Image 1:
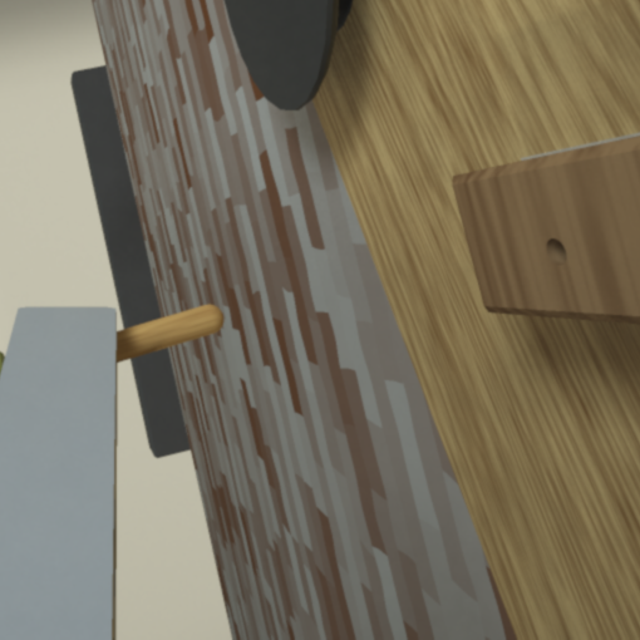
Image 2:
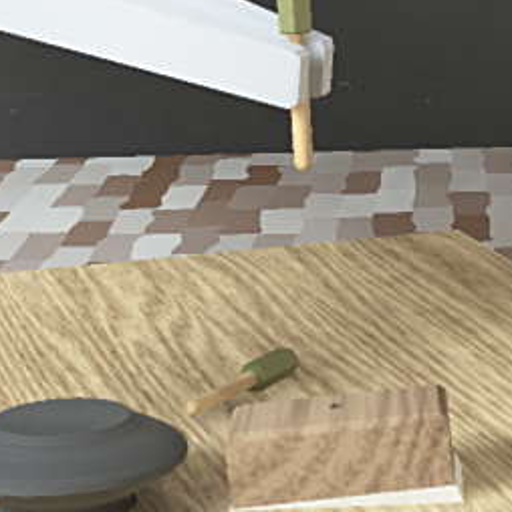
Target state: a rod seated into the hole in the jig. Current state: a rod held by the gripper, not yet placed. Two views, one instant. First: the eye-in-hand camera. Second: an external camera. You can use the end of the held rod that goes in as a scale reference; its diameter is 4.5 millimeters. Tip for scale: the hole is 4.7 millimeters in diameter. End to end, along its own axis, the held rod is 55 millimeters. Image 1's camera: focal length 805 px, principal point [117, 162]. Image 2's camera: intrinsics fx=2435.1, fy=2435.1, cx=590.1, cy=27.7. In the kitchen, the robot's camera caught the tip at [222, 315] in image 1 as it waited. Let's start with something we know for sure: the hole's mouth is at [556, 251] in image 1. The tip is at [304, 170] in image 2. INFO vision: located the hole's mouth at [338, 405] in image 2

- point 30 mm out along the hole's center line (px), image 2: [326, 288]
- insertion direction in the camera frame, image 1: [0.96, -0.19, 0.18]
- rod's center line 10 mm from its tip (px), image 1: [161, 333]

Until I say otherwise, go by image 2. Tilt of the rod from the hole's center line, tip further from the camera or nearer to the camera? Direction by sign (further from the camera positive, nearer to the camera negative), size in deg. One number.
-3

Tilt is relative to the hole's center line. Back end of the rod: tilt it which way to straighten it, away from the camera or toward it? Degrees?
Toward the camera, 3°
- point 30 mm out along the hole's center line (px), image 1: [398, 290]

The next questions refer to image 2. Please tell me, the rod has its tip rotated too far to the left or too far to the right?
Too far to the left.

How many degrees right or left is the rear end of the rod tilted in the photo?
3° right.
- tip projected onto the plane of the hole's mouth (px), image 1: [560, 233]
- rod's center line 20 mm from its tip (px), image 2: [299, 89]
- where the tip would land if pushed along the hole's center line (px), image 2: [329, 410]

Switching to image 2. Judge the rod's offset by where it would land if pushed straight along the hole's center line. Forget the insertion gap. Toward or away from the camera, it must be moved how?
Away from the camera

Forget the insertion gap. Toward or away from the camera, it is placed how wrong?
Too much toward the camera
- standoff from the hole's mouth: 60.8 mm
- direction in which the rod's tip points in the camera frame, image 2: [0.05, 1.00, 0.07]

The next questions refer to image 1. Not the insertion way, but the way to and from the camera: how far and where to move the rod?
2.5 mm farther from the camera

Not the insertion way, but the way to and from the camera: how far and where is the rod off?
2.5 mm too close to the camera
